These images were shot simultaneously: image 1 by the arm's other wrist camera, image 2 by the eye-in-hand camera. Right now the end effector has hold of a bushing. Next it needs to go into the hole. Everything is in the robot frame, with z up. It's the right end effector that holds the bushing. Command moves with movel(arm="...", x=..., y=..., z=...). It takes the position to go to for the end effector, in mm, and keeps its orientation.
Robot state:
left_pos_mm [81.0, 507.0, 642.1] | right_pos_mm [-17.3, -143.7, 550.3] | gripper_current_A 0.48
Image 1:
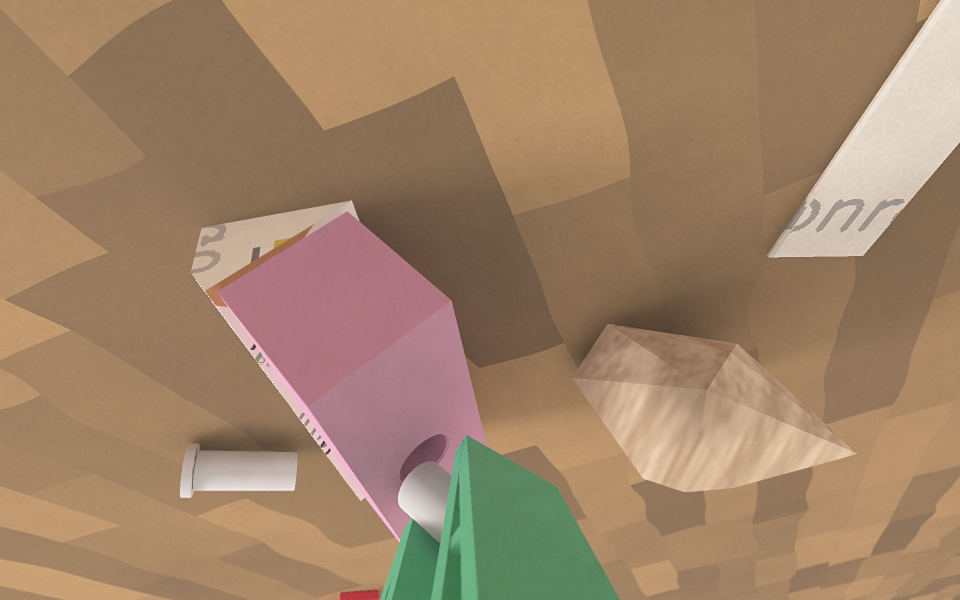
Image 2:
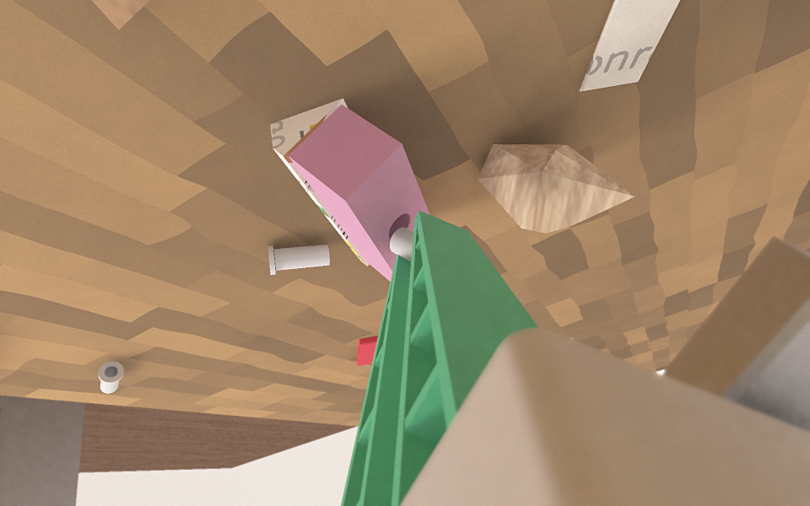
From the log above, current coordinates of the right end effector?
[-17.3, -143.7, 550.3]
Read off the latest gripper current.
0.48 A
